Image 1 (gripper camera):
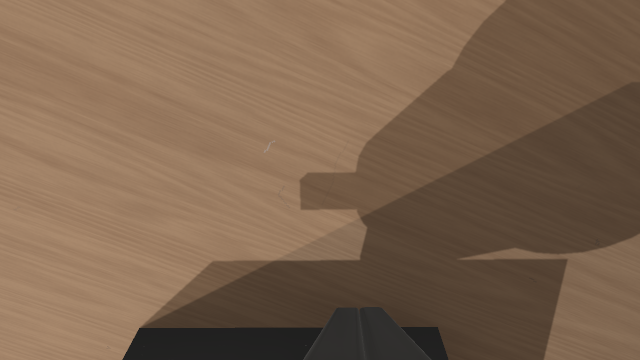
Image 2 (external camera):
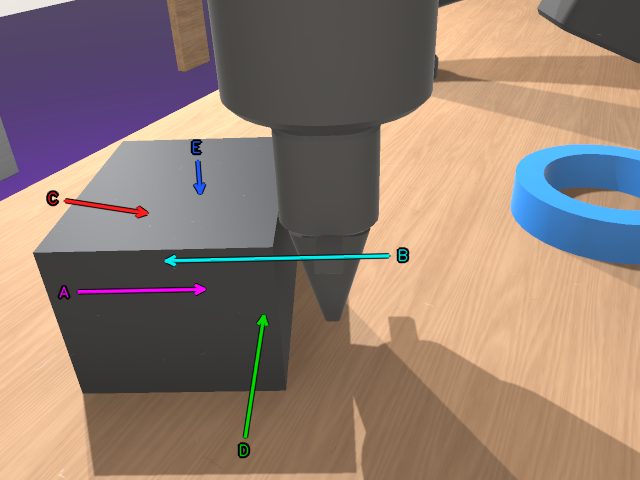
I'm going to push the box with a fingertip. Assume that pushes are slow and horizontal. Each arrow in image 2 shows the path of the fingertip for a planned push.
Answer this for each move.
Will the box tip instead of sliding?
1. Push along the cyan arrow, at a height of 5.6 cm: No
